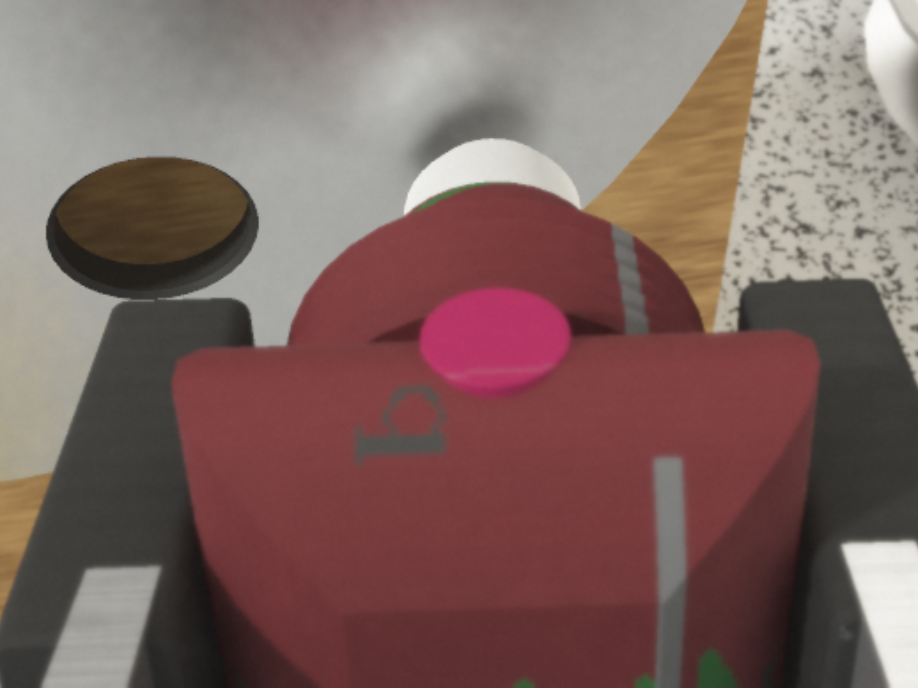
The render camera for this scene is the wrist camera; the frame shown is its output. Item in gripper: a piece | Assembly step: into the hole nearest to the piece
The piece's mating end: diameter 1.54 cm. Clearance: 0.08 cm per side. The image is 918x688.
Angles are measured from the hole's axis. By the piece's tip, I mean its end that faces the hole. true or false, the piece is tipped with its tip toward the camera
false
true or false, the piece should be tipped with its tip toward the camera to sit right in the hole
true
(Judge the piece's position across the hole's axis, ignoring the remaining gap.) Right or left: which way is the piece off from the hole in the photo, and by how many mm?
Right, 29.7 mm
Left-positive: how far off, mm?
-29.7 mm
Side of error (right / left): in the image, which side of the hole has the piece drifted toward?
Right
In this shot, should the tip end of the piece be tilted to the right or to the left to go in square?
It should be tilted to the left.
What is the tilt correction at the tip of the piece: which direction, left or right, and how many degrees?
Left, 11°
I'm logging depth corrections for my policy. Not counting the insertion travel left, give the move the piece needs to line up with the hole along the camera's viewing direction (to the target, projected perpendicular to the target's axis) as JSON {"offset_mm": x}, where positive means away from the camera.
{"offset_mm": 0.8}
